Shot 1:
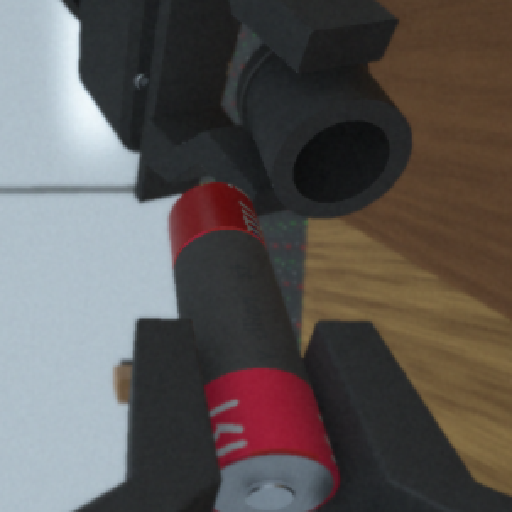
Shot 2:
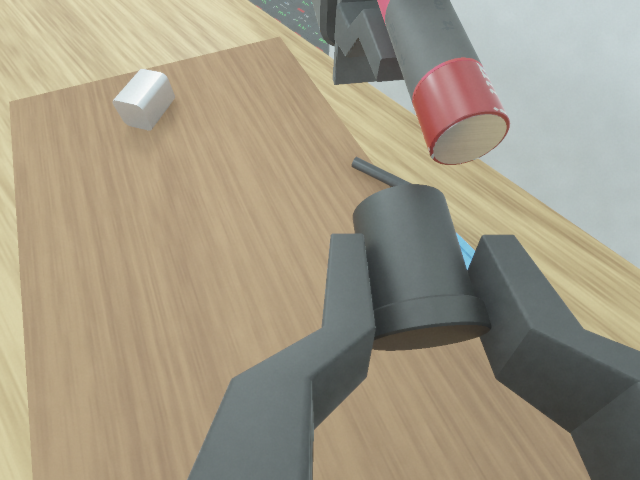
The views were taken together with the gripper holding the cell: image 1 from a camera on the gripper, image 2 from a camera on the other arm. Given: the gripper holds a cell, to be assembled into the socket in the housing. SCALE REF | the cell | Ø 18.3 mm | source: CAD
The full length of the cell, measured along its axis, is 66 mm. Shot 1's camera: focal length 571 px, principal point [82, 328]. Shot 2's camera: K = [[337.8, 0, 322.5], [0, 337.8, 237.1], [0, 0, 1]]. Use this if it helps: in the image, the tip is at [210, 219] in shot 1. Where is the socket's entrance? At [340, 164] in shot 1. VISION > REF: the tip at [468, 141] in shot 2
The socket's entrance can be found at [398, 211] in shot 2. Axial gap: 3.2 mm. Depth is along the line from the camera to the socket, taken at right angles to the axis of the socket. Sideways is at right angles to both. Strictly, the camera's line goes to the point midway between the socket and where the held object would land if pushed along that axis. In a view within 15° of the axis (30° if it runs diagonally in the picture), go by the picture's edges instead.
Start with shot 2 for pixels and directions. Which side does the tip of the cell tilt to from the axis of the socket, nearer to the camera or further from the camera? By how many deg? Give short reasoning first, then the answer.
Tip at [468, 141]
50 mm back along its center line: [416, 14]
If it were straight, that would be at [422, 18]
The difference has a component of 6.7 px nearer to the camera
At about 3.13 px/mm, that's 6.7 / 3.13 = 2.1 mm
Its tail end leans asin(2.1 / 50) = 2° that way, so its tip points further from the camera
So: further, 2°
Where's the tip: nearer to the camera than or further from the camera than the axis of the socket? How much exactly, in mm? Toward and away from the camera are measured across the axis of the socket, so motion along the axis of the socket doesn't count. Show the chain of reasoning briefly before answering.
Shot 2: tip at [468, 141], socket at [398, 211]
Shot 1: tip at [210, 219], socket at [340, 164]
Let g be the gap along the axis, d the offset away from shot 2's camera, and s the offset to the right in shot 2
s ≈ 21.6 mm
In shot 2 it looks 12.5 mm out along the axis: 0.87 g - 0.49 d + 0.06 s = 12.5
In shot 1 it looks -3.6 mm out along the axis: 0.6 g + 0.73 d + 0.32 s = -3.6
Solving: g = 3.3 mm, d = -17.1 mm
So: nearer, 17.1 mm
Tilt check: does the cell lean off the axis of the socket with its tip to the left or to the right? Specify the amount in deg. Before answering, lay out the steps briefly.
Tip at [468, 141]
50 mm back along its center line: [416, 14]
If it were straight, that would be at [422, 18]
The difference has a component of 5.4 px to the left
At about 3.67 px/mm, that's 5.4 / 3.67 = 1.5 mm
Its tail end leans asin(1.5 / 50) = 2° that way, so its tip points to the right
So: right, 2°
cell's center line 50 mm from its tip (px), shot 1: [249, 401]
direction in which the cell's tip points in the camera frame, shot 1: [0.04, -0.69, 0.72]
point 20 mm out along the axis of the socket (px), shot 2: [386, 159]
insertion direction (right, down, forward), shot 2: [0.08, 0.88, -0.46]
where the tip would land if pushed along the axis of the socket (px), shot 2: [472, 151]
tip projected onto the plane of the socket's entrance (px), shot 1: [208, 211]
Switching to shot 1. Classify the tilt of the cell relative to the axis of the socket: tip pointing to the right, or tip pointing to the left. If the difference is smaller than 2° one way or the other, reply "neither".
neither
